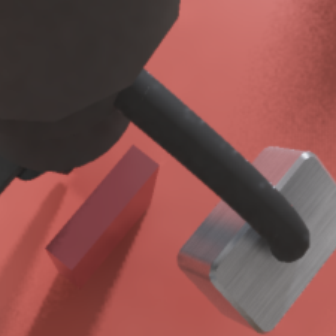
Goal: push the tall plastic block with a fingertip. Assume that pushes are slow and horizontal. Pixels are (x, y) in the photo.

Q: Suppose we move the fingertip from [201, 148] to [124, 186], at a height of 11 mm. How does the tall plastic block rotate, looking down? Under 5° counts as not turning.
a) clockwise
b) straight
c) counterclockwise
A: c

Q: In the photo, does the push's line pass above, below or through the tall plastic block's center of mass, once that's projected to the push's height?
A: Above it

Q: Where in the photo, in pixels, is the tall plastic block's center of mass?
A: [104, 223]
